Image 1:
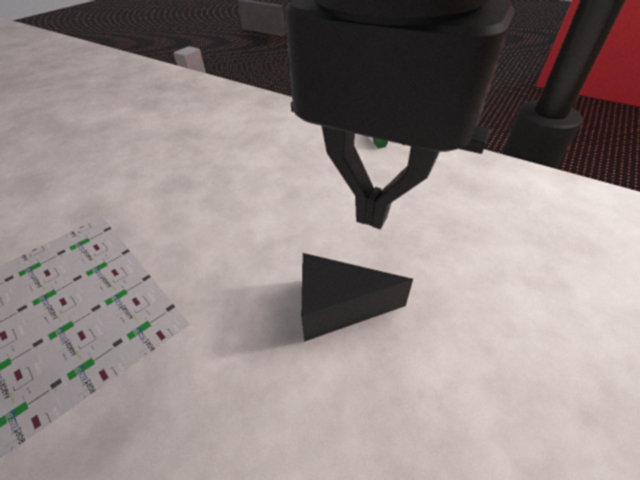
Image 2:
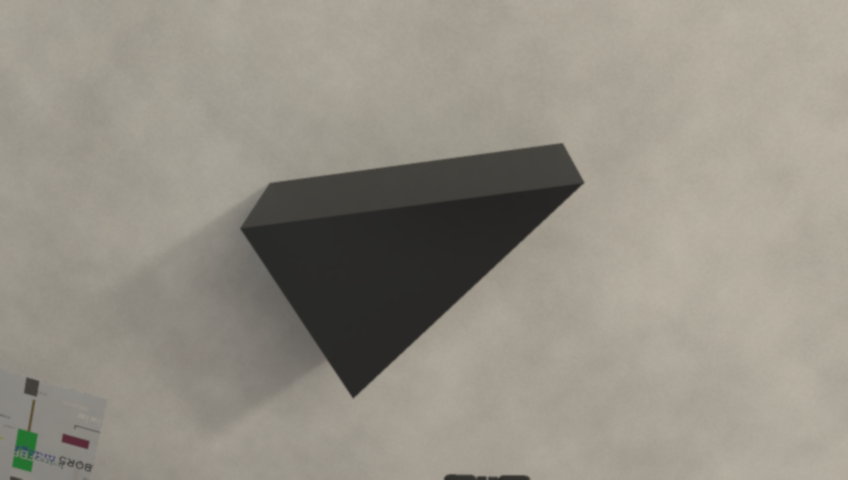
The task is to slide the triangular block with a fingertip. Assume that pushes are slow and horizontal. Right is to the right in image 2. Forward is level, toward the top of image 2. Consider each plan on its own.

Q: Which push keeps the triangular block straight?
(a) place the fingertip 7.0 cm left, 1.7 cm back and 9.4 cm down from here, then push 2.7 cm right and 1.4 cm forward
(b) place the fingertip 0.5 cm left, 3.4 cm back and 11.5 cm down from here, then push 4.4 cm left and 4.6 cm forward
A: (a)

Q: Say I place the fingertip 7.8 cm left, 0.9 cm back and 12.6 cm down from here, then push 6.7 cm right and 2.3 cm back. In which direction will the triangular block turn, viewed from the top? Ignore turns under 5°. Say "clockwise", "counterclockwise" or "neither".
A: counterclockwise

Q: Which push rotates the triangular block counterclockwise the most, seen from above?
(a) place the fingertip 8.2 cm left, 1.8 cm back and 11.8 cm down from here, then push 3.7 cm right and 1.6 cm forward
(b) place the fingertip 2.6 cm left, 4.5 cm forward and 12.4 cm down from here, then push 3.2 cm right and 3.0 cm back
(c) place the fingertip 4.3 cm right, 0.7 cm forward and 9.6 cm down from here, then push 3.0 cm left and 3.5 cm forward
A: (c)
